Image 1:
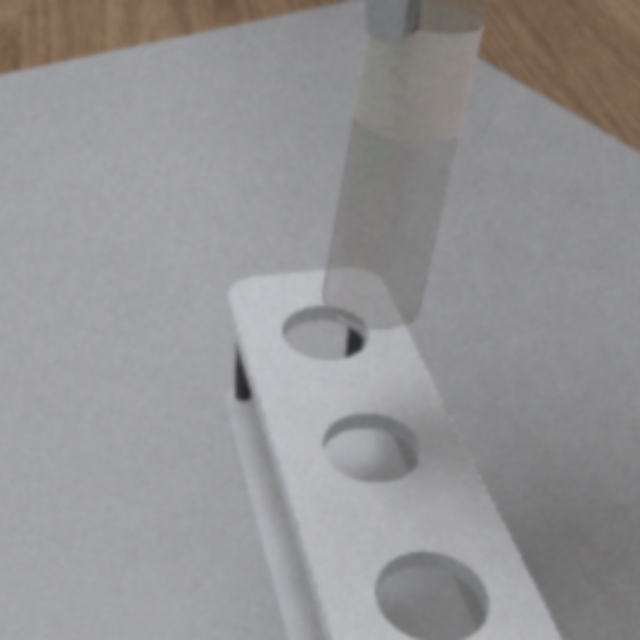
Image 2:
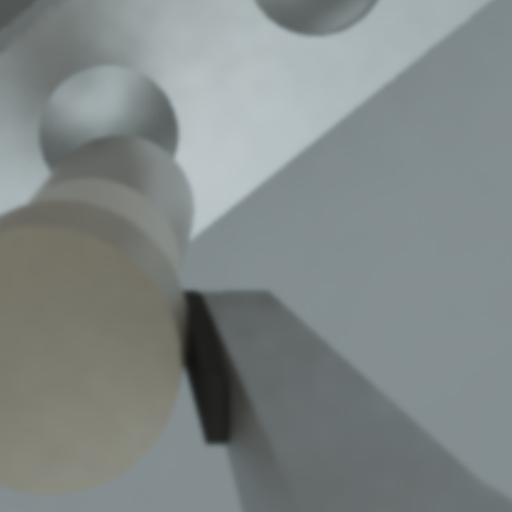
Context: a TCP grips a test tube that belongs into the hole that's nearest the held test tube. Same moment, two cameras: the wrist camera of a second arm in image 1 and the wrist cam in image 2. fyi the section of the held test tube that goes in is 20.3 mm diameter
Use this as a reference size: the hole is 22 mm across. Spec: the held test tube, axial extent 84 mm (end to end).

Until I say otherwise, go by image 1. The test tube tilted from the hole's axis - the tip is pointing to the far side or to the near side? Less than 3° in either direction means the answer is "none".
near side

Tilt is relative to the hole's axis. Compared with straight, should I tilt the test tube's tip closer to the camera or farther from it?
Farther from the camera.

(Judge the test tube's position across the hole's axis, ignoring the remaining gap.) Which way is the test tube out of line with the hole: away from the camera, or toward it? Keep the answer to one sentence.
It is out of line away from the camera.

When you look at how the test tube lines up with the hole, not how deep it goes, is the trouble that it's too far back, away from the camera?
Yes
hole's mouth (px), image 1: (371, 446)
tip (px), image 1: (369, 305)
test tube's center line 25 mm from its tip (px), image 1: (391, 196)
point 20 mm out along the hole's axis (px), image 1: (379, 377)
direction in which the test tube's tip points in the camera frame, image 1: [-0.11, 0.88, 0.47]
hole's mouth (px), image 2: (109, 135)
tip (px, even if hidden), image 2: (120, 208)
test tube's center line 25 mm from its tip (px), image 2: (103, 241)
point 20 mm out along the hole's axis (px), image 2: (114, 157)
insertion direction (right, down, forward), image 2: [0.01, -0.17, 0.98]
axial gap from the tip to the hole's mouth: 3.8 cm
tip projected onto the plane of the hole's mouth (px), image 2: (109, 159)
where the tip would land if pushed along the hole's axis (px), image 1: (355, 441)

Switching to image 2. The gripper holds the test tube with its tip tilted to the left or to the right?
The tip is tilted to the right.

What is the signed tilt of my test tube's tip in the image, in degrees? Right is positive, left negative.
7.1°
